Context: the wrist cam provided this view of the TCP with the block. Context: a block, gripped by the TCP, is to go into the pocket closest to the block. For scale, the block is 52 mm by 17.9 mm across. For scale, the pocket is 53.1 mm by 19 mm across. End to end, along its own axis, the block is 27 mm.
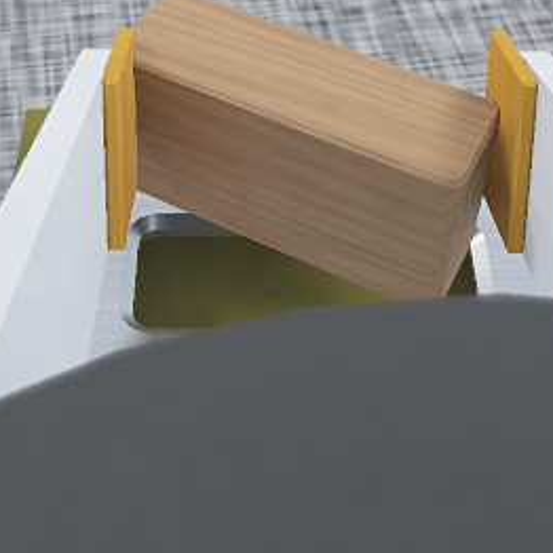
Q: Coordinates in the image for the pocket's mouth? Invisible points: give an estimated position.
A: (306,271)
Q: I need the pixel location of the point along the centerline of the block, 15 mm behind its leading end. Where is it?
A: (299,138)
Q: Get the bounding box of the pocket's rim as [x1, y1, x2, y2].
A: [130, 222, 486, 323]
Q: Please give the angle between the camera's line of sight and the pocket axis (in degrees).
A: 38
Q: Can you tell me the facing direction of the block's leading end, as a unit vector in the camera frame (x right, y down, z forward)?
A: [-0.03, 0.74, 0.67]
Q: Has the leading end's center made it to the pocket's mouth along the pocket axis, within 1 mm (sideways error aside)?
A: No
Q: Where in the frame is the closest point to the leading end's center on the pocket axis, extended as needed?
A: (309,223)
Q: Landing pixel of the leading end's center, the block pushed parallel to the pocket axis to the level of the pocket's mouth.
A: (291,255)
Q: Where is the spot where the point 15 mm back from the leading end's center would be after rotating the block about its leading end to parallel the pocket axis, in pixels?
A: (297,139)
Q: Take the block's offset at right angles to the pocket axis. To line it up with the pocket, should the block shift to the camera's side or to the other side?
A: the camera's side
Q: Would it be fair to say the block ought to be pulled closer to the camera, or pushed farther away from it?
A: pulled
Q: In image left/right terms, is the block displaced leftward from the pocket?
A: Yes
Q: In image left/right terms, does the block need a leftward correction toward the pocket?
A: No
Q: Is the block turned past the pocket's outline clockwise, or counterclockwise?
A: clockwise
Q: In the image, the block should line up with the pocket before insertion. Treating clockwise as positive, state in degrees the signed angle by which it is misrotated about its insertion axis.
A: +27°
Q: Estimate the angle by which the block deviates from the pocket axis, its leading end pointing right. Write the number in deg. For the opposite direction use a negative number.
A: -1
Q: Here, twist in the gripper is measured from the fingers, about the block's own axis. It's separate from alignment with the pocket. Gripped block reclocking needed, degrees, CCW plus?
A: +27°
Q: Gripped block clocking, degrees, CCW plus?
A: -27°
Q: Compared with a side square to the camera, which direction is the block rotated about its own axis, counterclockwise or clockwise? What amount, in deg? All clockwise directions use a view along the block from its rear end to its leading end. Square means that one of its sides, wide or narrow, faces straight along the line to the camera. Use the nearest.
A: 22 degrees clockwise
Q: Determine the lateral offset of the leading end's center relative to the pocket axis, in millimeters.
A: 4
